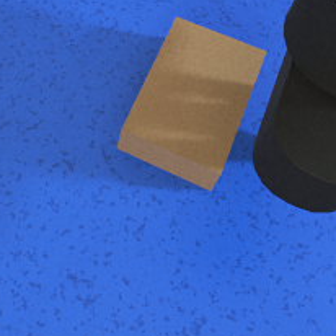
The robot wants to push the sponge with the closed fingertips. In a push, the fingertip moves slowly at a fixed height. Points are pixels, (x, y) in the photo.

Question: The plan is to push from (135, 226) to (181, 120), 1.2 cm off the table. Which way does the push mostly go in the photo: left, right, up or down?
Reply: up

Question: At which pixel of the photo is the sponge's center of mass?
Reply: (192, 99)

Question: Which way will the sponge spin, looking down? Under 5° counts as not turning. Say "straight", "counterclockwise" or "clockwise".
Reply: straight
